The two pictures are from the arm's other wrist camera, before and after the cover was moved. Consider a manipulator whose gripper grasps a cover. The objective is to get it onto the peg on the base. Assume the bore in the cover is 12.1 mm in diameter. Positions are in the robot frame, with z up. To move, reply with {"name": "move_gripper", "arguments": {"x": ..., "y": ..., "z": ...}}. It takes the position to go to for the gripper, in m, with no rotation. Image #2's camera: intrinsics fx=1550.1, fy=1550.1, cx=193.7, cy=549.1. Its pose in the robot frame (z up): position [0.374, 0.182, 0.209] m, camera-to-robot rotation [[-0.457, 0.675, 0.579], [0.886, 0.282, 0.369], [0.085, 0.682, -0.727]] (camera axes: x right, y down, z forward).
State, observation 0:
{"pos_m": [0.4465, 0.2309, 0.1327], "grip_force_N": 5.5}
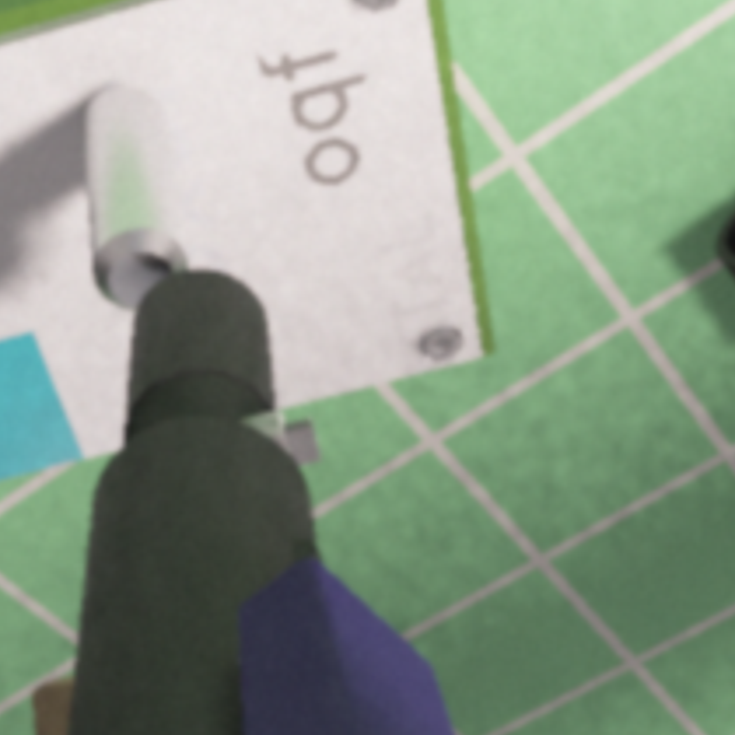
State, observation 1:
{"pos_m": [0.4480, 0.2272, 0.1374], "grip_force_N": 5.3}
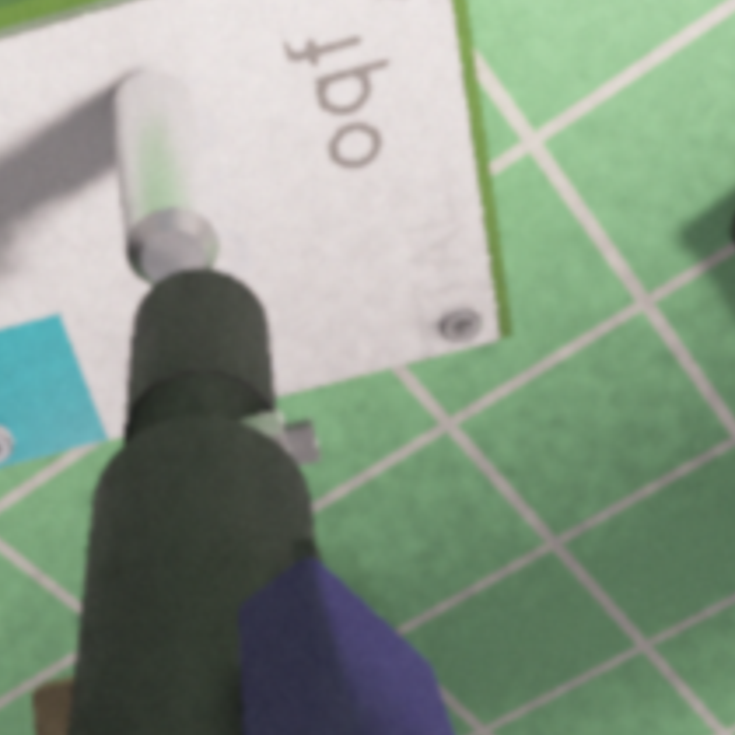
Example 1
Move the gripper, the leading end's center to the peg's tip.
{"name": "move_gripper", "arguments": {"x": 0.4472, "y": 0.2245, "z": 0.1253}}

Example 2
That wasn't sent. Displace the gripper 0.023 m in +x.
{"name": "move_gripper", "arguments": {"x": 0.4710, "y": 0.2272, "z": 0.1374}}
